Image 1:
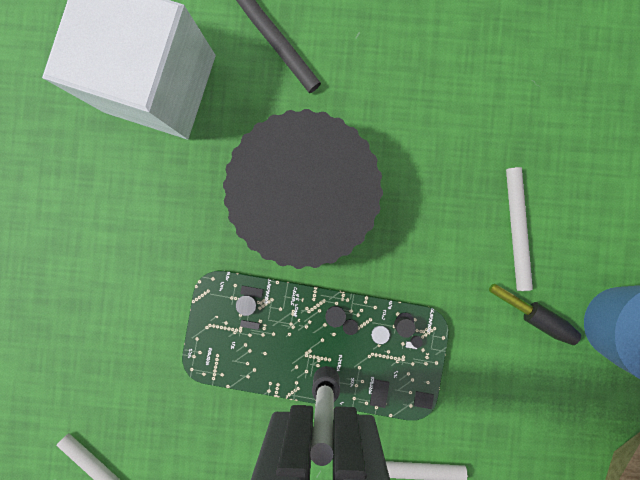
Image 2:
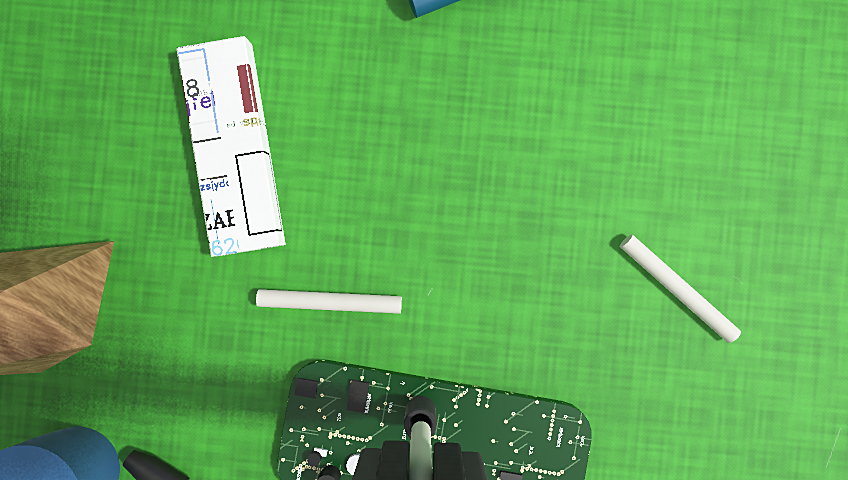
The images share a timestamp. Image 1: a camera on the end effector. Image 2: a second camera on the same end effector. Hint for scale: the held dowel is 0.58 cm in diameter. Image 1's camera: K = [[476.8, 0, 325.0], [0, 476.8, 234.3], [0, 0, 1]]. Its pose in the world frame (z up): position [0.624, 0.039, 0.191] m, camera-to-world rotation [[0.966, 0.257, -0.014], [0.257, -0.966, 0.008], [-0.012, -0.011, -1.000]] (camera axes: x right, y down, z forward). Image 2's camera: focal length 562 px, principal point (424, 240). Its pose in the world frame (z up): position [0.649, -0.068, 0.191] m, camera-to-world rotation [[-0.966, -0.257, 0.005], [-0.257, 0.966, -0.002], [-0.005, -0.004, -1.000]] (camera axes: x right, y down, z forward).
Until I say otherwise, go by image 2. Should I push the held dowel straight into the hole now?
Yes. It's lined up and straight, so push it straight in.
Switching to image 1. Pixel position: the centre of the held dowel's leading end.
(325, 393)
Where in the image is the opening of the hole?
(326, 390)
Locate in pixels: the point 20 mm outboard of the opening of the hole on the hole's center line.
(325, 410)
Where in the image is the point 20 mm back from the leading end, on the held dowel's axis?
(323, 414)
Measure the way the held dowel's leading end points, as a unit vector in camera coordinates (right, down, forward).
[0.02, 0.02, 1.00]
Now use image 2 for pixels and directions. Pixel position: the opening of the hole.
(420, 425)
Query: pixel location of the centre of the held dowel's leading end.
(421, 430)
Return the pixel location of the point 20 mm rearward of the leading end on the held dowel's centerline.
(420, 457)
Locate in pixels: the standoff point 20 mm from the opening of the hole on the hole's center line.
(419, 449)
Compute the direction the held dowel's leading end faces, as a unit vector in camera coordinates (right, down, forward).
[0.00, 0.00, 1.00]
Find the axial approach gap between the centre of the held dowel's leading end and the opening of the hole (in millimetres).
4.3 mm
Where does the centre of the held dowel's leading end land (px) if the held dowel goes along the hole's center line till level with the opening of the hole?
(421, 426)
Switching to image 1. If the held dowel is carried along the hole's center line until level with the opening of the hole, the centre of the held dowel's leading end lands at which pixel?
(325, 390)
